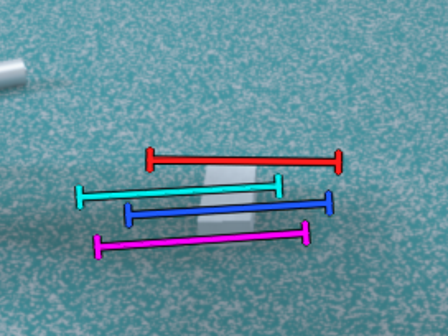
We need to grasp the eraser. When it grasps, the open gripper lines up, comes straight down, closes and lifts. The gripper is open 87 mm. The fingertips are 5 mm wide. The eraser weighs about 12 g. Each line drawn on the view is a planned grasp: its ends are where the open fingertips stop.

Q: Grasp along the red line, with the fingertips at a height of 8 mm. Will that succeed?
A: No
